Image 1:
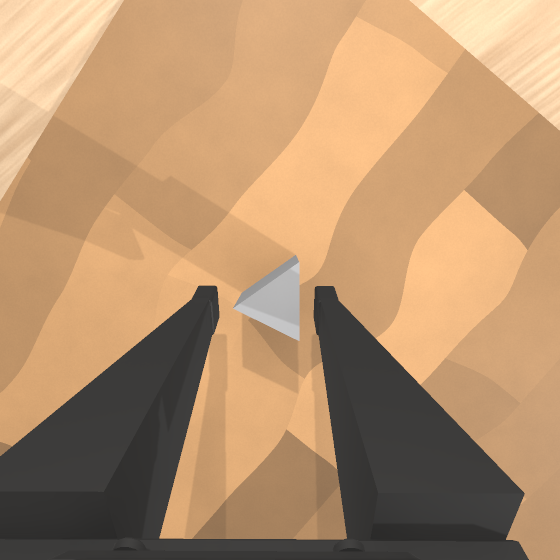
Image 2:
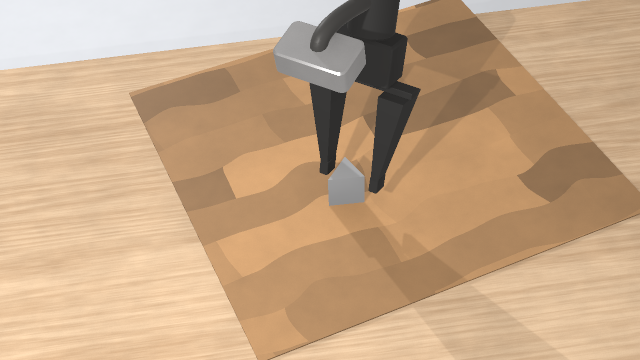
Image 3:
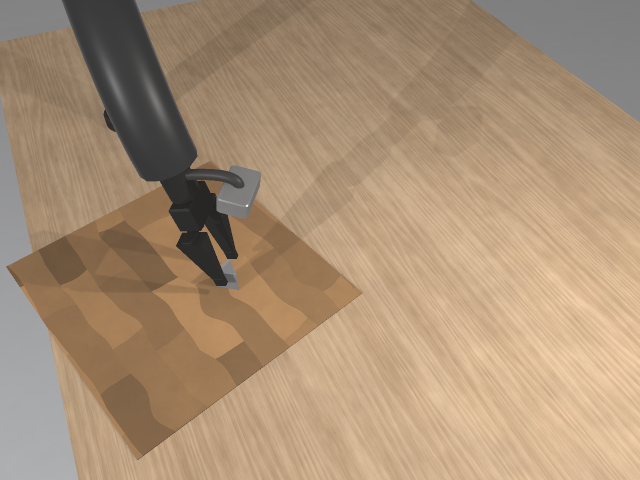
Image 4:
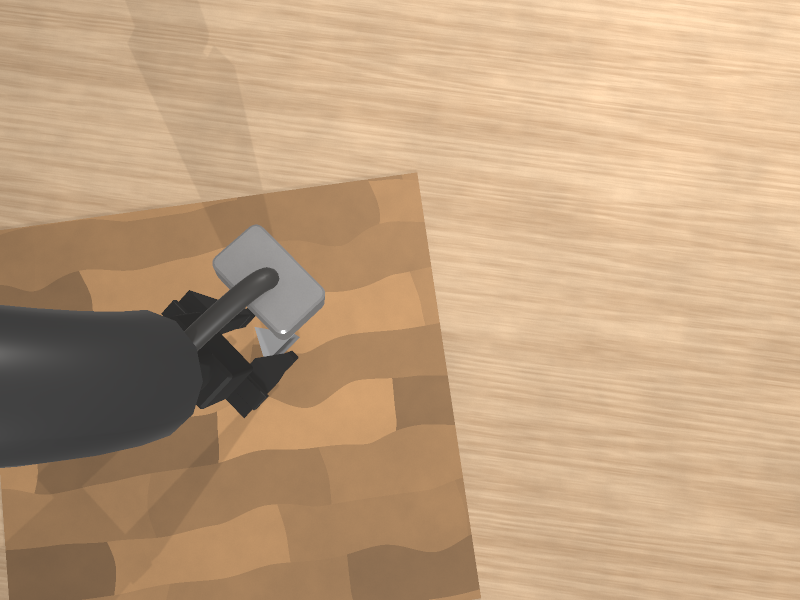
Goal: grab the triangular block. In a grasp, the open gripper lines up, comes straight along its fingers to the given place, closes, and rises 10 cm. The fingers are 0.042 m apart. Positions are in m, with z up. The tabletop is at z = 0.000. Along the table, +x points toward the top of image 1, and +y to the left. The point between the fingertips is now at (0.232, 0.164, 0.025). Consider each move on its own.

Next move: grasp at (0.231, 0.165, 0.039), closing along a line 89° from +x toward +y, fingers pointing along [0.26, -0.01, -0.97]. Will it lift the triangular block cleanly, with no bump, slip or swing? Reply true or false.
false

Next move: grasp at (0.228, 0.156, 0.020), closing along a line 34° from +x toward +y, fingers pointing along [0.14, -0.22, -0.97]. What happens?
It's held firmly, and lifts cleanly.

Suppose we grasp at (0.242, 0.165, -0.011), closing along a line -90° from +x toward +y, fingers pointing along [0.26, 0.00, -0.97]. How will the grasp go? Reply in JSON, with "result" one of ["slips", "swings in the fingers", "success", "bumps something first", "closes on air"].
{"result": "bumps something first"}

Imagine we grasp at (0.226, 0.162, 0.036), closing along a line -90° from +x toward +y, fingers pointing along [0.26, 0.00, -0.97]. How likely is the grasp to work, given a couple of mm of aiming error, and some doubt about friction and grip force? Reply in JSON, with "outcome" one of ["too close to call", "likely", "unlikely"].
{"outcome": "unlikely"}

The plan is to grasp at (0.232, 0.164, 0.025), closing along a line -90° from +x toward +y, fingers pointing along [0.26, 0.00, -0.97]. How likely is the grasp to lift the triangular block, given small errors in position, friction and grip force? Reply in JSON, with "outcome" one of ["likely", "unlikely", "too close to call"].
{"outcome": "likely"}

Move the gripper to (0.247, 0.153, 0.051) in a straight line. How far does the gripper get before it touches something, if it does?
All the way

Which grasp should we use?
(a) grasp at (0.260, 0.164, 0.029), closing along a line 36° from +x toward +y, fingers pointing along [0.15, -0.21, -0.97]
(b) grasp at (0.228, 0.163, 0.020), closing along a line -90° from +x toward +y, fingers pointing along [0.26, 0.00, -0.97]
(b)

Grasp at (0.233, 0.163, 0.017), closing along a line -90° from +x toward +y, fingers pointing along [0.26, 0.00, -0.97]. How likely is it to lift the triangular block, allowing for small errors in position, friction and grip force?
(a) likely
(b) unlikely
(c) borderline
a

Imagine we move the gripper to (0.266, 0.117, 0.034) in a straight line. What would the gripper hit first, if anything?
The triangular block

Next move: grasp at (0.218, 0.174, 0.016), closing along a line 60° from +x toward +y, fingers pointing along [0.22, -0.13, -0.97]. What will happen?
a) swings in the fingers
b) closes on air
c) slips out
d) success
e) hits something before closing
b
